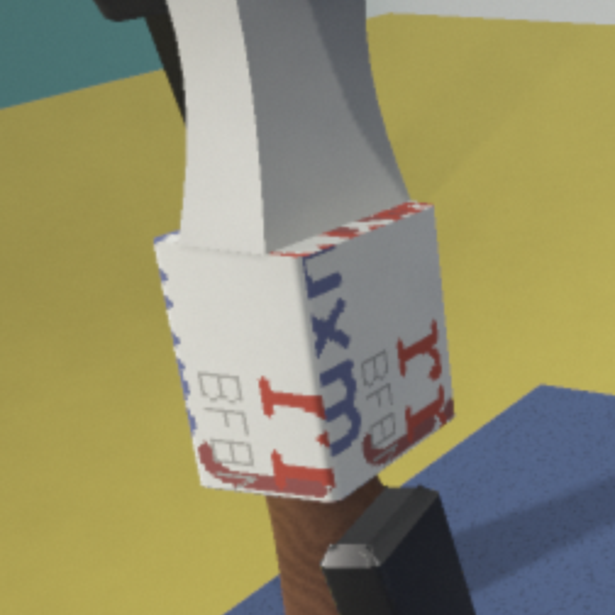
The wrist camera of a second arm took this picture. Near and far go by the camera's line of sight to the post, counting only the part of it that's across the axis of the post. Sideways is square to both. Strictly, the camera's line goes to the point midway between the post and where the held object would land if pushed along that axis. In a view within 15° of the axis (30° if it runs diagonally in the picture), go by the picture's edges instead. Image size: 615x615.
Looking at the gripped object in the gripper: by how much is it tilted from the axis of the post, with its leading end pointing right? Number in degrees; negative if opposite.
-9

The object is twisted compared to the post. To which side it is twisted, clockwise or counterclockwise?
Clockwise

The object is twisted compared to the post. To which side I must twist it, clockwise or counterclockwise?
Counterclockwise

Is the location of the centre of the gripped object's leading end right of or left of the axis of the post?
left

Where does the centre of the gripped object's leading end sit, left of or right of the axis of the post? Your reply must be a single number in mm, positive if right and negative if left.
-1.5

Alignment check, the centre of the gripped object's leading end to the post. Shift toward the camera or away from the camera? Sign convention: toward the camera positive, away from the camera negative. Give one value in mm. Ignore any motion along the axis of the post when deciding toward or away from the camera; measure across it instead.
-2.0

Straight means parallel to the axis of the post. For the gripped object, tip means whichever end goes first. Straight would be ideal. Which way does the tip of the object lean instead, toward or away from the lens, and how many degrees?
Toward the lens, 2°

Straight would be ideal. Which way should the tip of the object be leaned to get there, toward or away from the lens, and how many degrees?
Away from the lens, 2°

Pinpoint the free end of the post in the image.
(377, 514)

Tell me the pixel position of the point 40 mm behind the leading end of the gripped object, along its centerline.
(282, 59)

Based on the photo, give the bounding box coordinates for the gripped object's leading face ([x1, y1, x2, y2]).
[196, 402, 458, 505]

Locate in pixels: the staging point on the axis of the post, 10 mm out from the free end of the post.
(351, 437)

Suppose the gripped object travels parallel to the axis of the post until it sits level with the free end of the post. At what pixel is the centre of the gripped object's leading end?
(365, 527)
